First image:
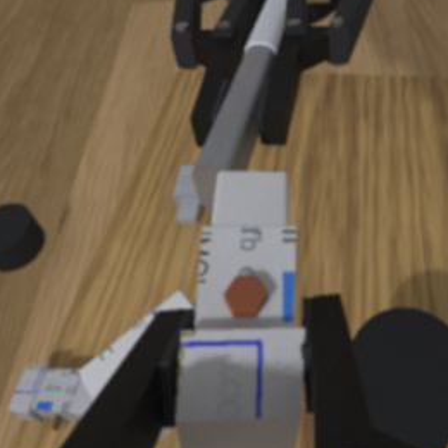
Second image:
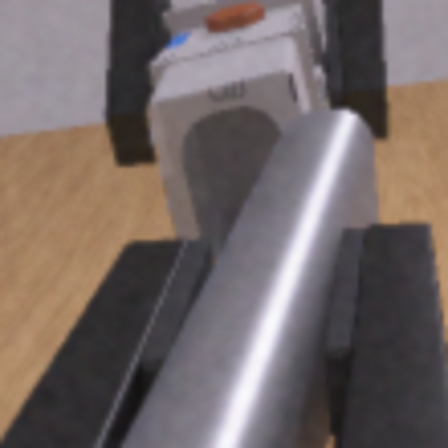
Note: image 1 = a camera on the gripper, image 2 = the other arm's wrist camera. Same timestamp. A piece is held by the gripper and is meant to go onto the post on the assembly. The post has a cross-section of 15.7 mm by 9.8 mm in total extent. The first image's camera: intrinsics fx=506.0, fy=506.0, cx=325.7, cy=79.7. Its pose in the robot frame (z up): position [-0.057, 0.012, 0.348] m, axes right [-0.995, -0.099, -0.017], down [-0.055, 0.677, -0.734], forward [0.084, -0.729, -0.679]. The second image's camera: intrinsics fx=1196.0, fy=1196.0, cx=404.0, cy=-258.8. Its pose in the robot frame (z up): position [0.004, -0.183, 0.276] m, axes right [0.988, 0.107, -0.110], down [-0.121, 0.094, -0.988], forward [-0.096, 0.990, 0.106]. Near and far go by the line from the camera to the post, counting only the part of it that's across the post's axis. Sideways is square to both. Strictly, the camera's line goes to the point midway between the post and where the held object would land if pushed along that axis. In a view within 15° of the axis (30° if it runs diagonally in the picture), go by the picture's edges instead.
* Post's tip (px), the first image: (214, 189)
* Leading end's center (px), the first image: (252, 202)
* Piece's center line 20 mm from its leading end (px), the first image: (248, 278)
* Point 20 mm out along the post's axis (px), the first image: (188, 258)
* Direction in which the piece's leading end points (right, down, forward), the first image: [-0.07, -0.60, 0.80]
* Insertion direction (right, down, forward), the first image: [0.10, -0.56, 0.82]
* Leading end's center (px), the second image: (241, 186)
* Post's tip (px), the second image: (329, 185)
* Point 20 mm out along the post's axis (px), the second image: (355, 114)
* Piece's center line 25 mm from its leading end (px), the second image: (252, 115)
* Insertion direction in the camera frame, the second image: [-0.09, 0.05, -0.99]
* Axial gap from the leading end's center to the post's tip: 2.8 mm
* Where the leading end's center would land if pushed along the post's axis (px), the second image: (235, 198)
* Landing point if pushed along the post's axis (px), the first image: (255, 193)

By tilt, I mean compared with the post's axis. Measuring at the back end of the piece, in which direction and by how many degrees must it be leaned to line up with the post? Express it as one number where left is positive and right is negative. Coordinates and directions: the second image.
-7°

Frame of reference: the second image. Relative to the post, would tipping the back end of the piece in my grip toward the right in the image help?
Yes

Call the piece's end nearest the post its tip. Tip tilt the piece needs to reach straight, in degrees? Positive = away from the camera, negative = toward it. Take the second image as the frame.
+7°

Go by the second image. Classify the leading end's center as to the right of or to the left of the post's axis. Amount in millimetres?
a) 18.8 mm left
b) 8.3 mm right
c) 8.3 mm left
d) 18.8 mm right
c

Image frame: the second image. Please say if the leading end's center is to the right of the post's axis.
No

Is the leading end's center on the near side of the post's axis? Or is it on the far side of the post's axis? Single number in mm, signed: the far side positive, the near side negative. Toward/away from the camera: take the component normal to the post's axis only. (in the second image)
5.7

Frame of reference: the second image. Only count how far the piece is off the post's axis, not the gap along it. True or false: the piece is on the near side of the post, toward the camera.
False

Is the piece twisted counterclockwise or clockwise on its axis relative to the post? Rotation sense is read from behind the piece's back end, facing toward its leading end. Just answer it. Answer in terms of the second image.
Clockwise

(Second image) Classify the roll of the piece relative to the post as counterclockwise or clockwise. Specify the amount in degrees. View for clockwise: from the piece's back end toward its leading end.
8 deg clockwise

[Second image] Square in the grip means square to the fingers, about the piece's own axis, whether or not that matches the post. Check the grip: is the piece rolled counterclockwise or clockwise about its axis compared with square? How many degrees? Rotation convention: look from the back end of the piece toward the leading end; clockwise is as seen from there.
8 deg clockwise
